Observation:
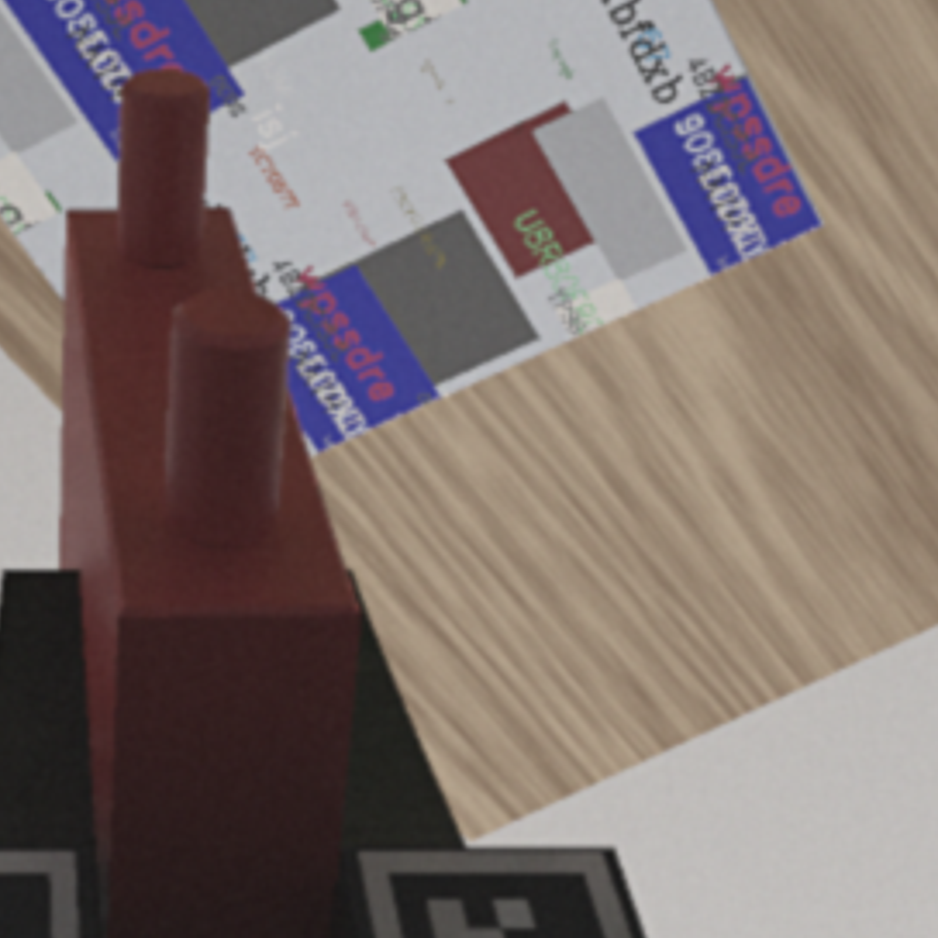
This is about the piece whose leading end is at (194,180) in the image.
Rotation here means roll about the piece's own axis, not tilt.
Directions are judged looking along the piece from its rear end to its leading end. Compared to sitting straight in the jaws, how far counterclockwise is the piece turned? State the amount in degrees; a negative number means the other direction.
-1
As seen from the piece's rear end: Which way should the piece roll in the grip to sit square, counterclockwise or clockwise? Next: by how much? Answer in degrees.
1 degree counterclockwise
